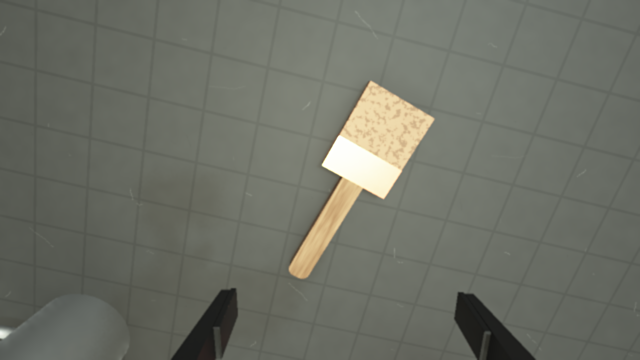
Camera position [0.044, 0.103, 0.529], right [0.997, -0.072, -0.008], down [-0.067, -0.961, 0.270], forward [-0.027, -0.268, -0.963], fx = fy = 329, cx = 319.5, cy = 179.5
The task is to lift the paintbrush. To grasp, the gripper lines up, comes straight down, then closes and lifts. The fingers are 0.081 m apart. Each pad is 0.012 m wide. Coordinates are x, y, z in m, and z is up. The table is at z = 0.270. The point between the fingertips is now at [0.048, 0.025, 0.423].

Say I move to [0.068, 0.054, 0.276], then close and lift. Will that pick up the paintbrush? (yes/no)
no

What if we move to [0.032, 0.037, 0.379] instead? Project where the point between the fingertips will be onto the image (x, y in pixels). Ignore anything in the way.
[306, 227]

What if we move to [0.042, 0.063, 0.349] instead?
[323, 161]
